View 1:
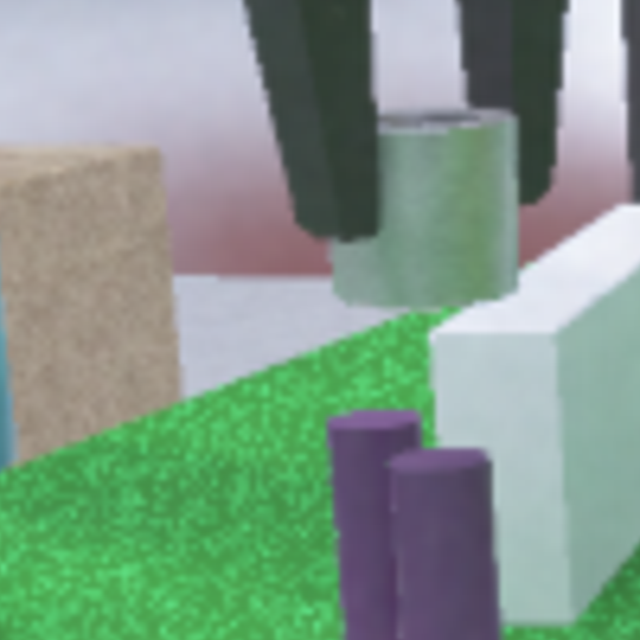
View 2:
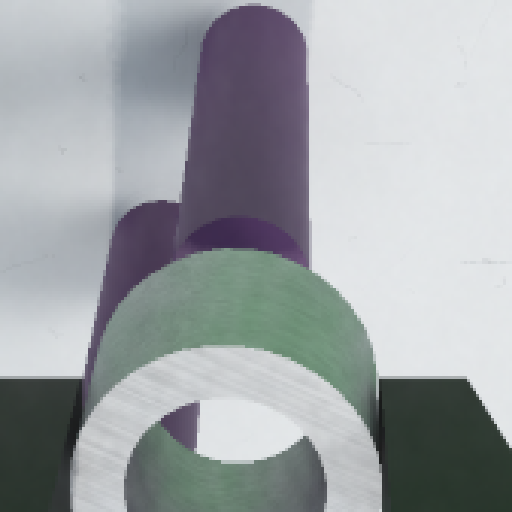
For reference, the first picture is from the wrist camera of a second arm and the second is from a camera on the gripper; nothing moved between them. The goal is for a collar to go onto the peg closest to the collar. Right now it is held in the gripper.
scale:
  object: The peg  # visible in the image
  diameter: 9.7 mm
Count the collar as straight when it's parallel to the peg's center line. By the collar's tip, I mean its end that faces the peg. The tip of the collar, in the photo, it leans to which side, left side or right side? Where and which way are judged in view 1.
left

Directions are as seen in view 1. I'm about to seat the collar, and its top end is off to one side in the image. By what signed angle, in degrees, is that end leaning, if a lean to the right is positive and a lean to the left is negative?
2°
